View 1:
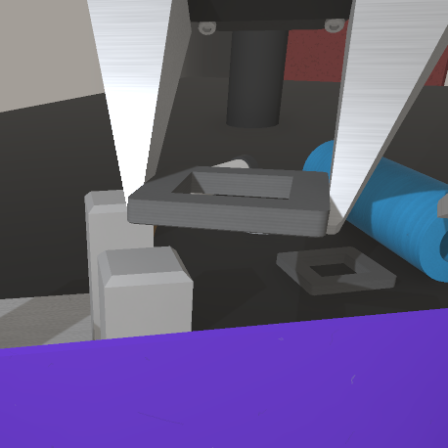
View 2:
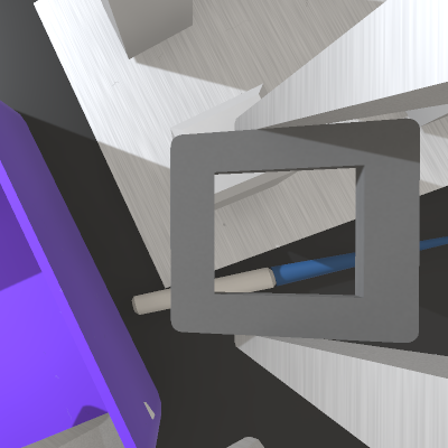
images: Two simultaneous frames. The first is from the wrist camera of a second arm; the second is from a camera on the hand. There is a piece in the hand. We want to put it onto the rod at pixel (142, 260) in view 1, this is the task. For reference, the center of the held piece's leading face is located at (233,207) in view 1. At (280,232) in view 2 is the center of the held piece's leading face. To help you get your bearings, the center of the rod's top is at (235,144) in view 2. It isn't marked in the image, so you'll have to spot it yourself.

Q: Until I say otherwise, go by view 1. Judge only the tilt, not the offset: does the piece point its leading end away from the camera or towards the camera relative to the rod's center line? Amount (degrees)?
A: towards, 3 degrees
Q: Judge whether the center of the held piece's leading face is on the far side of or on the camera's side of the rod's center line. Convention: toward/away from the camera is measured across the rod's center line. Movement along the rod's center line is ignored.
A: far side
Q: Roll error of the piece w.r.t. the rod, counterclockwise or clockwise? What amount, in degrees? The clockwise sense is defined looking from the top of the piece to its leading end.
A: clockwise, 23 degrees
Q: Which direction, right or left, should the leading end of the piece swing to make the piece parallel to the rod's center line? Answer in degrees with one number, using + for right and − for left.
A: 1
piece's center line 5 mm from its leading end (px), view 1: (235,185)
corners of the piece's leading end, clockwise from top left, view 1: (125,223), (167,184), (324,193), (325,238)
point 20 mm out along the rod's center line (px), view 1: (142,175)
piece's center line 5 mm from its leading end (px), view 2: (286,232)
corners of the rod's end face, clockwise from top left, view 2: (182,129), (258,93), (293,160), (214,194)
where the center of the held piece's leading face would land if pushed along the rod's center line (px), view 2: (273,233)
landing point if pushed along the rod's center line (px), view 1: (229,256)
